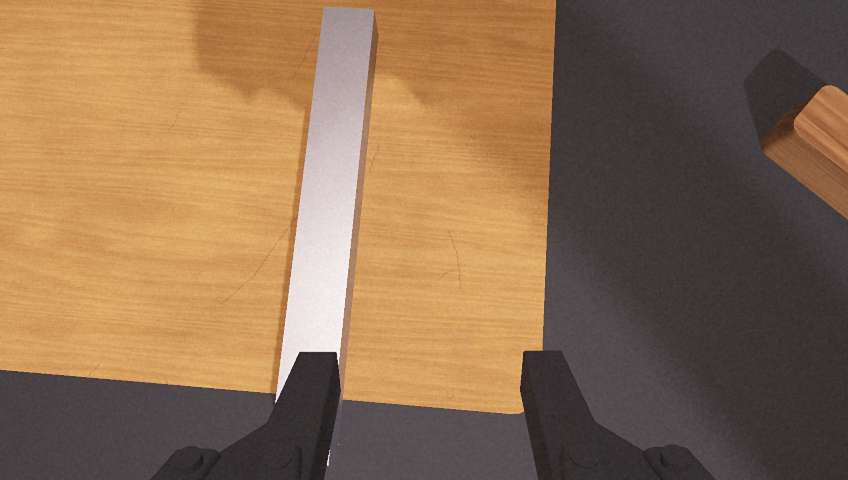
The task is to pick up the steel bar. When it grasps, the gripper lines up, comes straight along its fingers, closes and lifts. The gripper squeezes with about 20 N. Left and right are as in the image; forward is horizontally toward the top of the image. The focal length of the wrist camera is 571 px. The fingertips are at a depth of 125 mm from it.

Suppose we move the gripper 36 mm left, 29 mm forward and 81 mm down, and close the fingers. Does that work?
Yes.

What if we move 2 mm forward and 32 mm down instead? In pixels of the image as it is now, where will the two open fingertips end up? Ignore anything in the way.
(357, 362) and (502, 361)

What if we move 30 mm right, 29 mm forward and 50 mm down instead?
(460, 276) and (587, 275)

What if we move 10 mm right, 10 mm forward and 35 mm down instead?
(393, 332) and (534, 331)

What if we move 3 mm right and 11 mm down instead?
(357, 369) and (524, 368)
